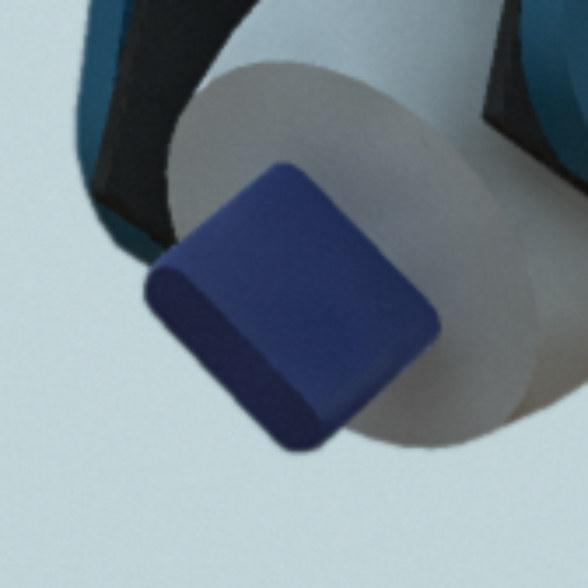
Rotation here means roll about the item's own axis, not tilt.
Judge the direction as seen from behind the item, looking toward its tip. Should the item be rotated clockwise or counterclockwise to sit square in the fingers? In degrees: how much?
counterclockwise, 28°
